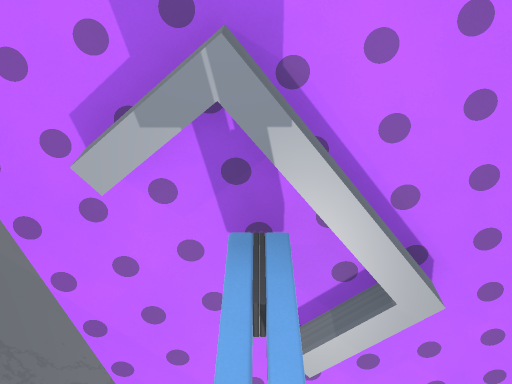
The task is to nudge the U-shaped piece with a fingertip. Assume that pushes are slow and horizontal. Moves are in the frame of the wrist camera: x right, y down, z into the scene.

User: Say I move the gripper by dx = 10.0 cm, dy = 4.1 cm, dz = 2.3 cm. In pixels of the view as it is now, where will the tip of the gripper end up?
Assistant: (479, 331)

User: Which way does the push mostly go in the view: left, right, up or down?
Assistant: right

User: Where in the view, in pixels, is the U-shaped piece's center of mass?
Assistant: (299, 215)

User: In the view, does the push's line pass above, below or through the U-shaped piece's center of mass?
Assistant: Below it

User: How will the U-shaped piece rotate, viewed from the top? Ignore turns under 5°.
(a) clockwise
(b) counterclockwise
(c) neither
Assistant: b

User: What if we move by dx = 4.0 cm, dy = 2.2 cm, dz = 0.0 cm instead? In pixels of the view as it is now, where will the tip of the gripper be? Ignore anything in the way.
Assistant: (359, 302)
